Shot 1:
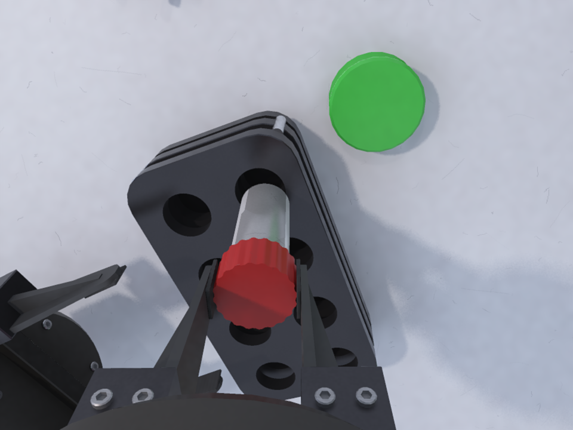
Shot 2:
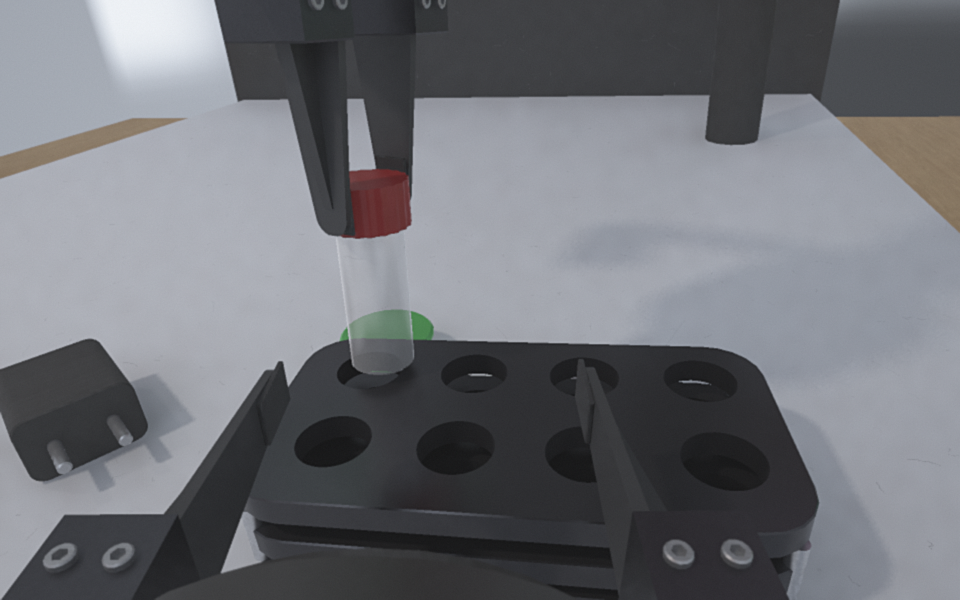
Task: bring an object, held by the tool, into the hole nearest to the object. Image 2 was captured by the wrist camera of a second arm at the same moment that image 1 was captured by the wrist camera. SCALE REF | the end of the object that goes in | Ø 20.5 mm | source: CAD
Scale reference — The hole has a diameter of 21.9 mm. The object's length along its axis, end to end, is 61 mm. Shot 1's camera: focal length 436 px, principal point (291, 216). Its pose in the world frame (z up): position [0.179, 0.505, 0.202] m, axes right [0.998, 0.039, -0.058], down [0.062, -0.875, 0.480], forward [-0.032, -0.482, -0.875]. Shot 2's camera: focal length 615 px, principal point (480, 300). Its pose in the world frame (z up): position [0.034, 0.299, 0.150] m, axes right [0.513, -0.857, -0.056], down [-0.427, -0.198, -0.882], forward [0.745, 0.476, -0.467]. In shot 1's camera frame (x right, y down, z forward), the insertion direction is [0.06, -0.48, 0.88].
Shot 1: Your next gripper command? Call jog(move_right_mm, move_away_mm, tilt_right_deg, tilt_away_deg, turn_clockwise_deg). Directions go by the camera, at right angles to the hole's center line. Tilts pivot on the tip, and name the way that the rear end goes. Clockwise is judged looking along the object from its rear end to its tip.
jog(-3.6, -3.6, -3, 1, 0)
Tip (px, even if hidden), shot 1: (265, 204)
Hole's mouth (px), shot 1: (260, 191)
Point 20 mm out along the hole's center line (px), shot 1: (253, 214)
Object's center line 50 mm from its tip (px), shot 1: (257, 275)
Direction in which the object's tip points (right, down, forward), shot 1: [0.00, -0.48, 0.88]
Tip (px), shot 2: (383, 360)
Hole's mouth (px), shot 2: (369, 369)
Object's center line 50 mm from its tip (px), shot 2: (368, 215)
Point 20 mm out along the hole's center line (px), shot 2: (361, 317)
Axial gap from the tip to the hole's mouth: 0.3 cm
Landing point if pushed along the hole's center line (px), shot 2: (384, 368)
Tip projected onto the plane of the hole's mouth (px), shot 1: (266, 201)
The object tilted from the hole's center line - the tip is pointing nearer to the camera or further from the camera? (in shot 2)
Nearer
